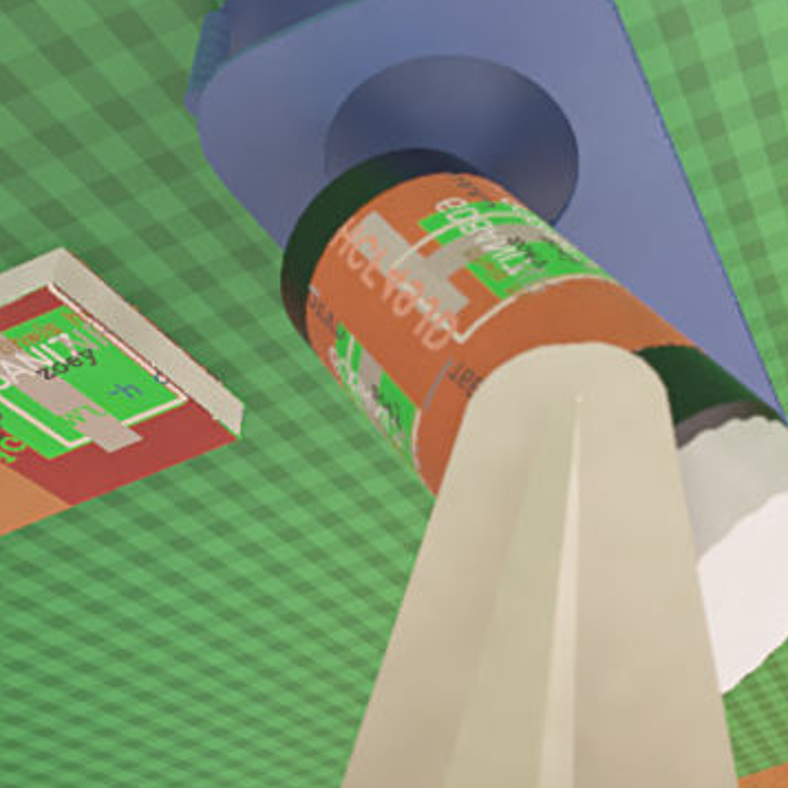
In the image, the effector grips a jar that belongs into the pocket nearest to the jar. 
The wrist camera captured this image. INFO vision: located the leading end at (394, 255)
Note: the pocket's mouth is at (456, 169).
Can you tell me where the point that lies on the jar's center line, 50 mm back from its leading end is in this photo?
(567, 424)
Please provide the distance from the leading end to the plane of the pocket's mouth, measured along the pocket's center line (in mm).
18.4 mm
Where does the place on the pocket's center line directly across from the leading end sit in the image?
(462, 233)
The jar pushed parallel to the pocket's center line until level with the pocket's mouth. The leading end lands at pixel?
(393, 190)
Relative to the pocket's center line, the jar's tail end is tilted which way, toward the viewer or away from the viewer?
Toward
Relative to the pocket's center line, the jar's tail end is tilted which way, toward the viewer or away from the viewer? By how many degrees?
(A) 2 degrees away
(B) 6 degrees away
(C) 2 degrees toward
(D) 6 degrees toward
D
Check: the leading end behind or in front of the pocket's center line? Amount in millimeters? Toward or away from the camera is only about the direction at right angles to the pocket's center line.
Behind, 4.5 mm
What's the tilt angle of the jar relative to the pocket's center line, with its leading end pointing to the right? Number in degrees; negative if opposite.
-28
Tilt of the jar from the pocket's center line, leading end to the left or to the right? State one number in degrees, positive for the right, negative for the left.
-28
